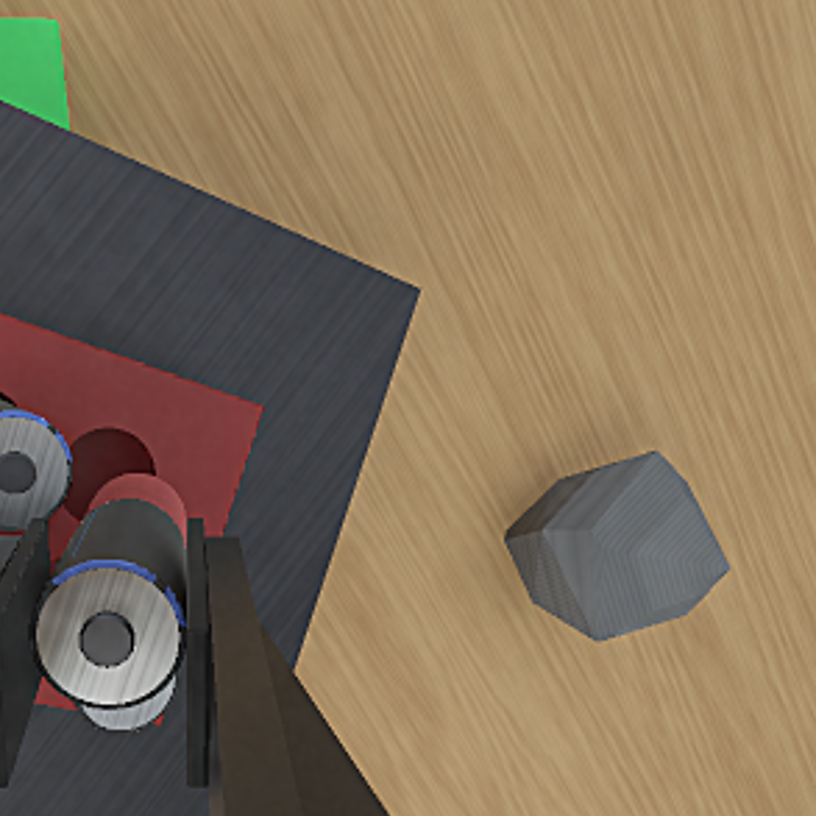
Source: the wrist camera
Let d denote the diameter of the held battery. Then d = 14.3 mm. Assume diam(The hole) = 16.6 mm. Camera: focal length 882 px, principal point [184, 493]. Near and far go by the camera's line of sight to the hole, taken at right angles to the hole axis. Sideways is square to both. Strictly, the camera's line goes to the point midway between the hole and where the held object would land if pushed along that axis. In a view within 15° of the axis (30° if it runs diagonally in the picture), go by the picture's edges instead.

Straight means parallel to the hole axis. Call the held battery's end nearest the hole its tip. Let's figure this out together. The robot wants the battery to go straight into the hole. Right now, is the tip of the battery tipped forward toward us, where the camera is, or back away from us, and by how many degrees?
Back away from us, 17 degrees.
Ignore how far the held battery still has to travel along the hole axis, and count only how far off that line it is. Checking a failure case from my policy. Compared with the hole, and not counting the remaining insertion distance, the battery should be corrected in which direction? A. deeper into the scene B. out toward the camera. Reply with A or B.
B
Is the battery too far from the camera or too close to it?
Too far from the camera, by 2.2 mm.
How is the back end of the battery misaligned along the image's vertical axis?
Tilted down
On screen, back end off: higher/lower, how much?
Lower, 11°
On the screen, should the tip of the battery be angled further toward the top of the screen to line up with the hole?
No
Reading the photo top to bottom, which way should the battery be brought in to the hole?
Toward the top
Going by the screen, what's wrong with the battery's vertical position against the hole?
It's low
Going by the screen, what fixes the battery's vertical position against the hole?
Bring it higher
